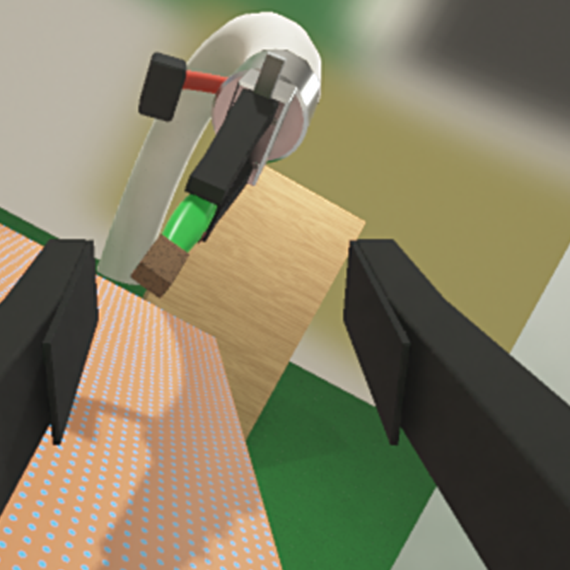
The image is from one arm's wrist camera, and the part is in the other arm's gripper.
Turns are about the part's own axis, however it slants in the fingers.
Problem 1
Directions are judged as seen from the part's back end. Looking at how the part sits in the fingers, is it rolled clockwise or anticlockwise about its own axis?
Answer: anticlockwise
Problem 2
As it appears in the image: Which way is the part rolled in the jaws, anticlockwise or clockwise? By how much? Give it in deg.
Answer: clockwise, 14 degrees
